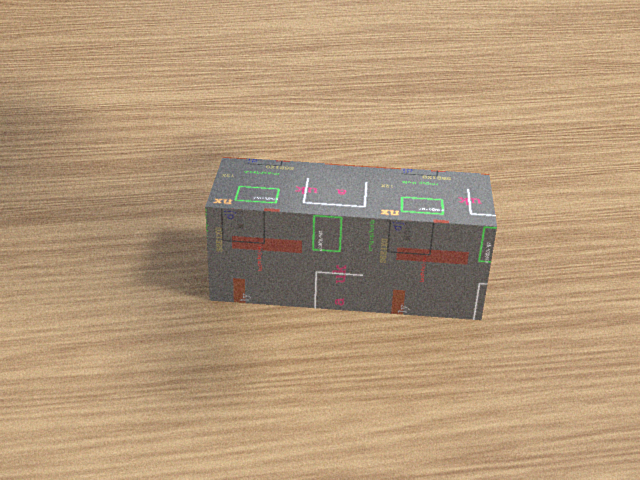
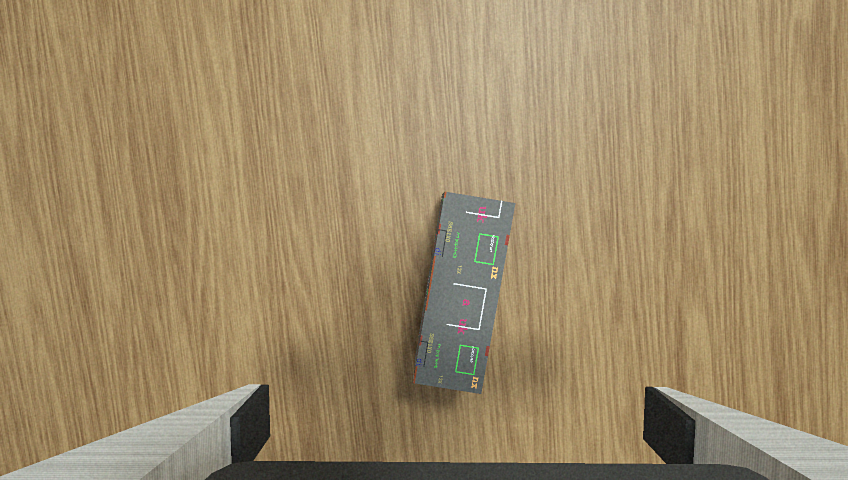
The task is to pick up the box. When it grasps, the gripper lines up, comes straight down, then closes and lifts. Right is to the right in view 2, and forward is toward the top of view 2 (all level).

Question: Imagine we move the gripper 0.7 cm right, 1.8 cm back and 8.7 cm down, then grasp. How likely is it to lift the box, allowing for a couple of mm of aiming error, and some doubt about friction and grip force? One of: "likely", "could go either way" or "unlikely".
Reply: could go either way

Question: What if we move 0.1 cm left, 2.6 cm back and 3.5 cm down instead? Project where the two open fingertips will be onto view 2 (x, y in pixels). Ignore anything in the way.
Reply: (305, 431) and (587, 433)

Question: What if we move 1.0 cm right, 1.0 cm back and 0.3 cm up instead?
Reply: (305, 450) and (686, 453)

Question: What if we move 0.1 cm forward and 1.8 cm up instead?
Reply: (241, 443) and (683, 446)

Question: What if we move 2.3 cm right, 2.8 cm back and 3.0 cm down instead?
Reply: (369, 447) and (660, 449)

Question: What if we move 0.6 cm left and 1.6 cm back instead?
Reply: (250, 467) and (618, 470)

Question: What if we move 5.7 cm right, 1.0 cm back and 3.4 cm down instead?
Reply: (467, 392) and (755, 394)

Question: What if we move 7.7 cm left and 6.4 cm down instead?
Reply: (145, 337) and (382, 338)

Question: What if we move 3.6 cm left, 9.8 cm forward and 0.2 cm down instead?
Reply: (124, 42) and (513, 42)
